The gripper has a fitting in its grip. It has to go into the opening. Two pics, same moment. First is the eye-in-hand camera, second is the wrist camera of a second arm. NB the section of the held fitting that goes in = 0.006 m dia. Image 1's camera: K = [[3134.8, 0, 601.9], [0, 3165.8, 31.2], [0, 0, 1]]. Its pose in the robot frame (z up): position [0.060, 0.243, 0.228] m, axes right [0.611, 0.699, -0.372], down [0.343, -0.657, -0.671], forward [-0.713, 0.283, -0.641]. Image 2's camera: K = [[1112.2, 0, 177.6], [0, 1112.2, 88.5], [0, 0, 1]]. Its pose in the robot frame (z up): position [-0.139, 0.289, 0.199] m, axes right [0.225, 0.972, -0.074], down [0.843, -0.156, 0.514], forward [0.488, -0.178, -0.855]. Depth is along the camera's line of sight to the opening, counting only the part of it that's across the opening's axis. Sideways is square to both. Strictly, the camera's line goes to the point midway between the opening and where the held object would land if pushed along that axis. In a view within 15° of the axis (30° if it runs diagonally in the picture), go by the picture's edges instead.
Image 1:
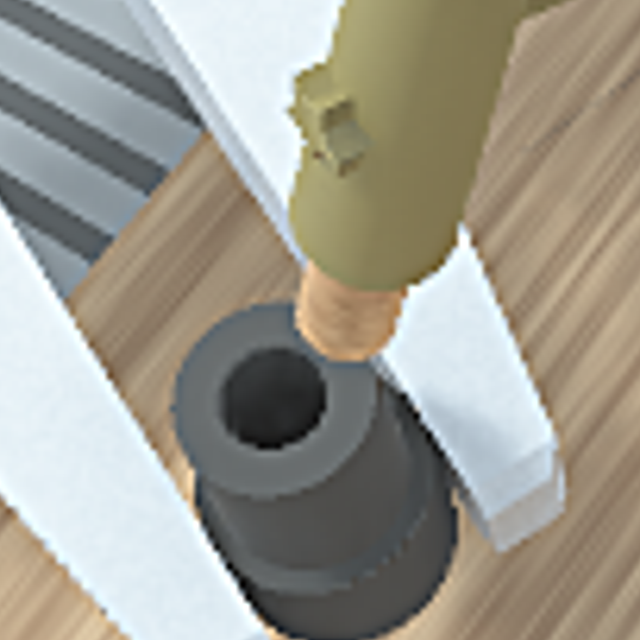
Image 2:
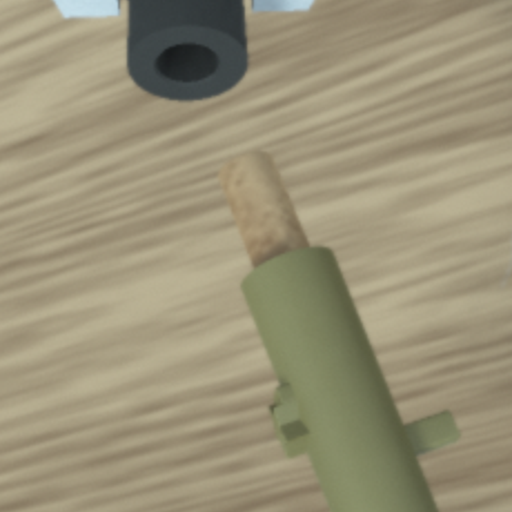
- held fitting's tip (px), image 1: (346, 317)
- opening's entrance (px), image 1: (273, 397)
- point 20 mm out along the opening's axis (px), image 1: (202, 257)
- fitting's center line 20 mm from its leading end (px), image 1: (395, 139)
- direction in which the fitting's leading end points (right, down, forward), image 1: [-0.20, 0.54, 0.82]
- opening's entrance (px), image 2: (187, 65)
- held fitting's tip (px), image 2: (244, 165)
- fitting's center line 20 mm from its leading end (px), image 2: (317, 346)
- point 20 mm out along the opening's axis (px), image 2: (192, 229)
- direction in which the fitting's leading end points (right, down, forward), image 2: [-0.31, -0.81, 0.49]
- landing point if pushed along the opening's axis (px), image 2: (239, 83)
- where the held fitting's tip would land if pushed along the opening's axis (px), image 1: (377, 389)

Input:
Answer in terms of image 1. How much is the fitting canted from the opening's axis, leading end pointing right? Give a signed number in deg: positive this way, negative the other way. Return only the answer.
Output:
-18

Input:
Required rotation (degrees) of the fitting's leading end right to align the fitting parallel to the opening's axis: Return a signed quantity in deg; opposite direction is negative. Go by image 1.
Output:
18

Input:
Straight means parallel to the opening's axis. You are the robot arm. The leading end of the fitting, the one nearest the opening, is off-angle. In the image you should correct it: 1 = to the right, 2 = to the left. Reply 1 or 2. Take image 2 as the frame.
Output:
1

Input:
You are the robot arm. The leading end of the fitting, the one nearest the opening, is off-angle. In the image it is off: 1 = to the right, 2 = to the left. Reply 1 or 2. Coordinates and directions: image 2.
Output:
2
